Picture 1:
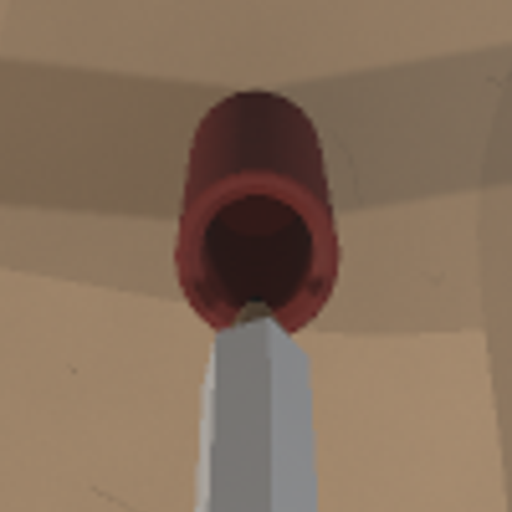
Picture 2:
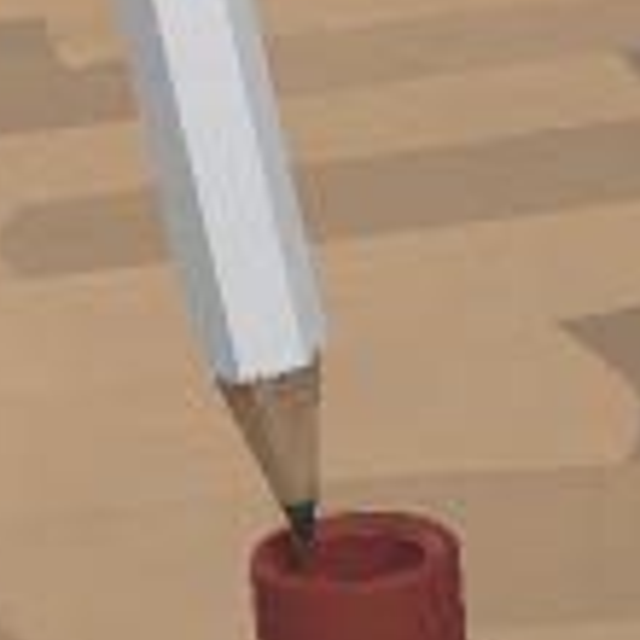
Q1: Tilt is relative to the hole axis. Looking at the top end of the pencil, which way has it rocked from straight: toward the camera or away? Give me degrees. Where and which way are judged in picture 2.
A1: Toward the camera, 3°
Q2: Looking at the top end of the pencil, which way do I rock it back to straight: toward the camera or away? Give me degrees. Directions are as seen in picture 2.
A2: Away from the camera, 3°
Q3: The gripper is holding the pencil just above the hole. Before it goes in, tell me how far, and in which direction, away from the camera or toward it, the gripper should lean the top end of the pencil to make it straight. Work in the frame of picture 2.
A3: 3 degrees, away from the camera
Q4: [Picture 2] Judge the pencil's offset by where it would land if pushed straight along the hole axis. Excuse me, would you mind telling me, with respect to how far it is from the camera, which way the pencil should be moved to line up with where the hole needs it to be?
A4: Farther from the camera
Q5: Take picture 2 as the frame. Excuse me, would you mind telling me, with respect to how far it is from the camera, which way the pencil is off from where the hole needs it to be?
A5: Too near the camera
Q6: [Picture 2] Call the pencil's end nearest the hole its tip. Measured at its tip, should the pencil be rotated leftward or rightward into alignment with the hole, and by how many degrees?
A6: Leftward, 7°
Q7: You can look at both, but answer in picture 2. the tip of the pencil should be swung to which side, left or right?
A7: left
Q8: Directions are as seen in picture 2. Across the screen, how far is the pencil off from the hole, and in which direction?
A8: 3.5 mm to the left
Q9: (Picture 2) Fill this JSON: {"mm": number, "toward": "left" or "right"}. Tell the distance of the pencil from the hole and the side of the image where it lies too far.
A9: {"mm": 3.5, "toward": "left"}
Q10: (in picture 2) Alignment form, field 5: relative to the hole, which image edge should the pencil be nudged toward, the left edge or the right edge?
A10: Right edge
